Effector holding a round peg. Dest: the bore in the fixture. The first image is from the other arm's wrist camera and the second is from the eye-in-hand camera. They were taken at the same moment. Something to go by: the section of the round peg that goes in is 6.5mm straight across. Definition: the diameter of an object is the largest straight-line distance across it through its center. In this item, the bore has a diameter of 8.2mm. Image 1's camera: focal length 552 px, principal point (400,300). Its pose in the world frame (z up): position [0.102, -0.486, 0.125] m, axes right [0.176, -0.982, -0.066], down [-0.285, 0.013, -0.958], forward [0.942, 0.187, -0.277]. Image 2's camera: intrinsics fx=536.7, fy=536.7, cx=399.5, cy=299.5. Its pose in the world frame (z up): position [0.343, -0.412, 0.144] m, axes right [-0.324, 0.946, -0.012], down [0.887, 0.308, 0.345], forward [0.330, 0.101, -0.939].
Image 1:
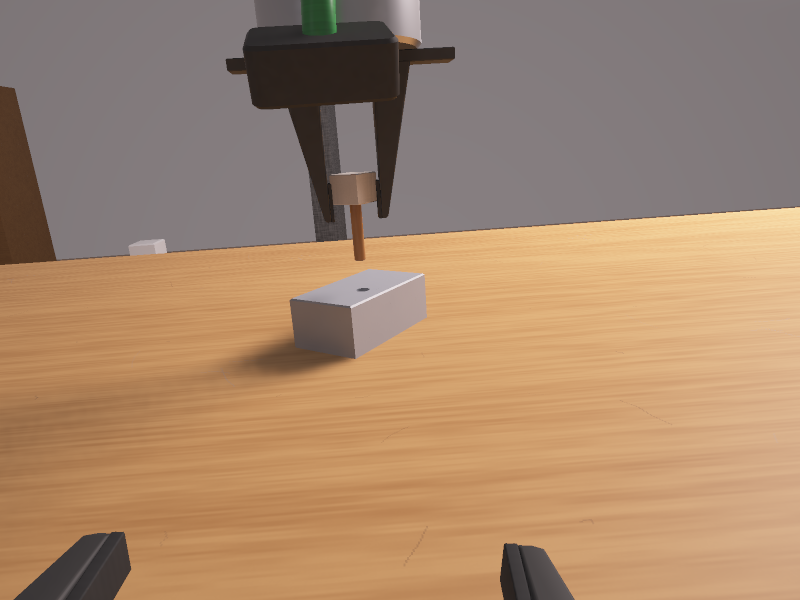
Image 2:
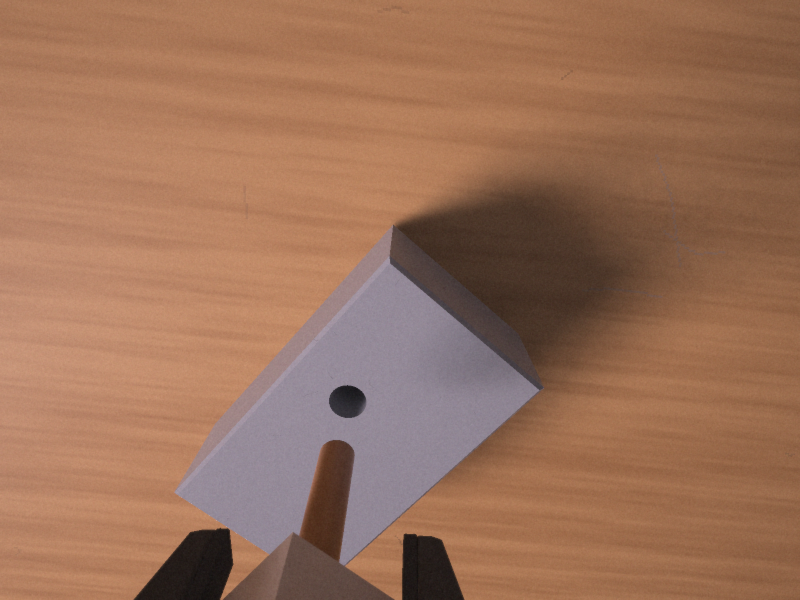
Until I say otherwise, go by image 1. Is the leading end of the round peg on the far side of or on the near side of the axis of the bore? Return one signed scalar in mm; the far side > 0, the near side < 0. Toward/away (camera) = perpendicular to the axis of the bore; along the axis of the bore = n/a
0.3

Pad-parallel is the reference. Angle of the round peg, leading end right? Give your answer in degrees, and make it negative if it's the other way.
0
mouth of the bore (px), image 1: (362,289)
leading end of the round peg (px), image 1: (360,260)
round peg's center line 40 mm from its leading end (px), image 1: (354,189)
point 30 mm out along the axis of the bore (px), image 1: (358,239)
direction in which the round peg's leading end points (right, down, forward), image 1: [0.07, 0.96, 0.28]
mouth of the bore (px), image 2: (347,401)
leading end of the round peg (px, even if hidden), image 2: (337,452)
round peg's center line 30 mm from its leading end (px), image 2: (310,590)
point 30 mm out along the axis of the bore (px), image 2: (328,497)
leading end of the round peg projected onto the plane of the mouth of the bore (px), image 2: (347,403)
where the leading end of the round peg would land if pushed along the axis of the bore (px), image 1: (362,289)
